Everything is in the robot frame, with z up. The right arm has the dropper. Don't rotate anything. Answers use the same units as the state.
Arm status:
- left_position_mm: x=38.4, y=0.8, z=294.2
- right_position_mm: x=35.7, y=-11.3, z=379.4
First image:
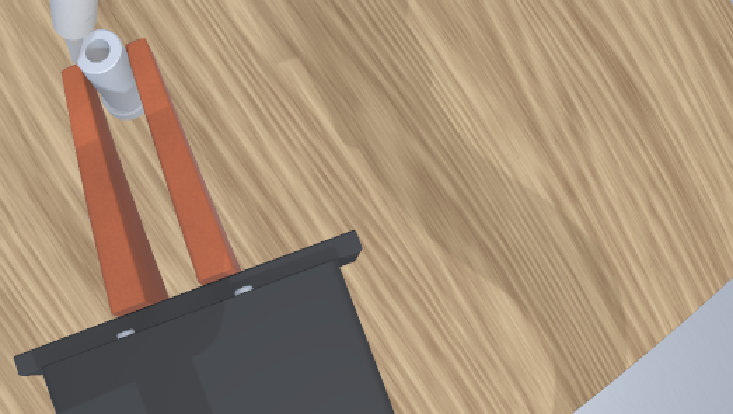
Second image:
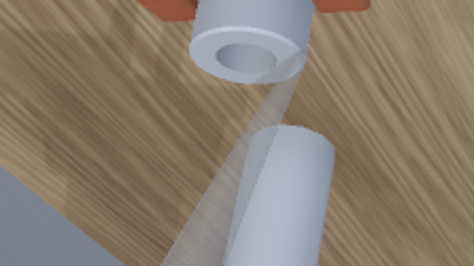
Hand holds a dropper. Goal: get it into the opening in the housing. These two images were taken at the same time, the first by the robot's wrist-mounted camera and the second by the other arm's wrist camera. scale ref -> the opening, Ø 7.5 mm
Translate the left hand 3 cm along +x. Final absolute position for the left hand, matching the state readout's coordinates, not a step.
x=68.4, y=0.8, z=294.2
